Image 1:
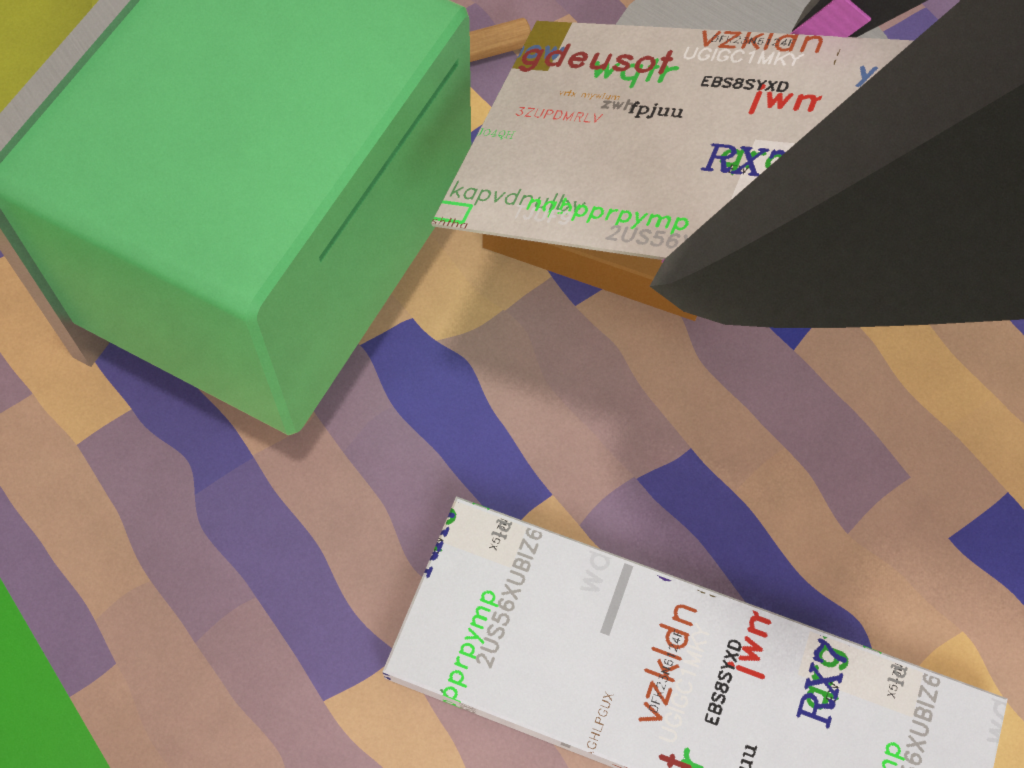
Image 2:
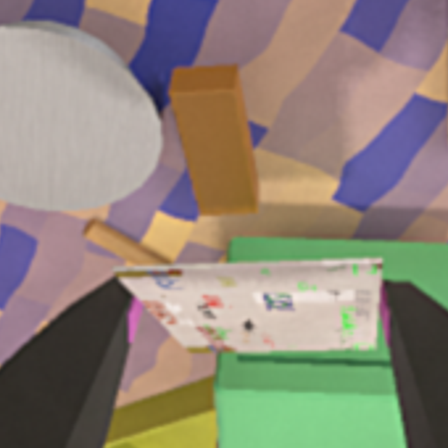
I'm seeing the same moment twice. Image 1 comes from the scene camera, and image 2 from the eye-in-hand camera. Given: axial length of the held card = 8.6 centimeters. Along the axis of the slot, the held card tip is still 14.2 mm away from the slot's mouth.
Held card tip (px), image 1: (486, 119)
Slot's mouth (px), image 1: (391, 156)
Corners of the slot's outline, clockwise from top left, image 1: (458, 57), (458, 65), (320, 263), (319, 257)
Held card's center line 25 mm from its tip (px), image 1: (597, 130)
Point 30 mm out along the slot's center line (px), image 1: (522, 217)
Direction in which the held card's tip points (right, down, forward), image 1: [-0.86, -0.18, 0.47]
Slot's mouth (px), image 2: (327, 361)
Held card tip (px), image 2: (281, 349)
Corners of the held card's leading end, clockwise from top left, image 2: (194, 349), (370, 345), (370, 348), (194, 352)
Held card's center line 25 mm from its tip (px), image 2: (273, 330)
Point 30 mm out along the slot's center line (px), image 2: (332, 302)
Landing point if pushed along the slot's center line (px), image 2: (281, 375)
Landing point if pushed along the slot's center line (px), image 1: (424, 91)

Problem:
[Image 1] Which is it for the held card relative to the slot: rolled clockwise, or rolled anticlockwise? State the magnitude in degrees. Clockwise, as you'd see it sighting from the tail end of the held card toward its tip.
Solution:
Anticlockwise, 1°

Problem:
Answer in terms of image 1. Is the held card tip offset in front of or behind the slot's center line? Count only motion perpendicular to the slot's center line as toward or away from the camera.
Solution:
Behind

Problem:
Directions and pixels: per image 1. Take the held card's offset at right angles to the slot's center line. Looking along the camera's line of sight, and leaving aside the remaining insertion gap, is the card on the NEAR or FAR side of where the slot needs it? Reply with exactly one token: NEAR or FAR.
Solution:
FAR

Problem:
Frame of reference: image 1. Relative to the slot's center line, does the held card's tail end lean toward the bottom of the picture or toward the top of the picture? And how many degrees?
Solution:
Up, 15°

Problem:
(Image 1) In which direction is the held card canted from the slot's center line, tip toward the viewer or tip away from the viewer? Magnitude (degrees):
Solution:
Away, 16°

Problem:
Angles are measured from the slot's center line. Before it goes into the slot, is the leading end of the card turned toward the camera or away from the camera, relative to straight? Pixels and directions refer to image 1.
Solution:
away
